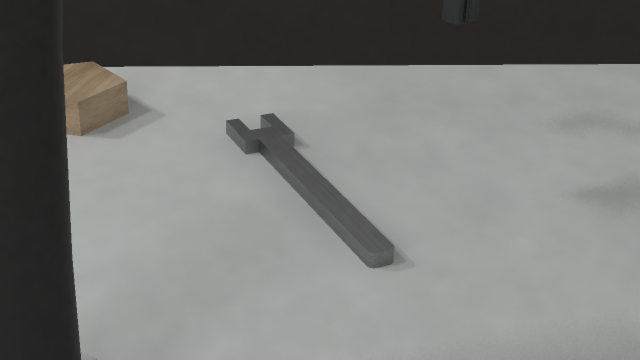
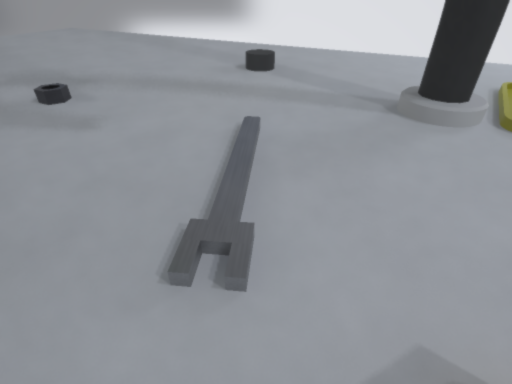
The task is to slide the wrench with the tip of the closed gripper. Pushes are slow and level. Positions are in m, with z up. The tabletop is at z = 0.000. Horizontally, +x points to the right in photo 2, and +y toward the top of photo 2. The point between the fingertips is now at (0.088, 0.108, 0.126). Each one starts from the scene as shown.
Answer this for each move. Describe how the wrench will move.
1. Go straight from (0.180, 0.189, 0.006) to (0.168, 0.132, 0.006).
It slides along with almost no turn.
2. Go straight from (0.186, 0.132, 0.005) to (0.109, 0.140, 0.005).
It slides, and turns counterclockwise by about 25° (seen from above).
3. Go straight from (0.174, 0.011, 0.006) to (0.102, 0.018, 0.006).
It slides, and turns clockwise by about 30° (seen from above).
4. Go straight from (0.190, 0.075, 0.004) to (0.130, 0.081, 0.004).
It slides, and turns counterclockwise by about 20° (seen from above).
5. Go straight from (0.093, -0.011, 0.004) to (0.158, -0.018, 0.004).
It slides, and turns counterclockwise by about 15° (seen from above).
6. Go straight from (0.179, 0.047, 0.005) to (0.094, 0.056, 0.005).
It slides, and turns counterclockwise by about 40° (seen from above).
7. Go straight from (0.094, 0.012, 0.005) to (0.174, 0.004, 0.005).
It slides, and turns counterclockwise by about 25° (seen from above).
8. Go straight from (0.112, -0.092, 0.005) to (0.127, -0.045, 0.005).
It slides along with almost no turn.
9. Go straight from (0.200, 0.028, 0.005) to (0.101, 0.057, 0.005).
It slides, and turns counterclockwise by about 25° (seen from above).
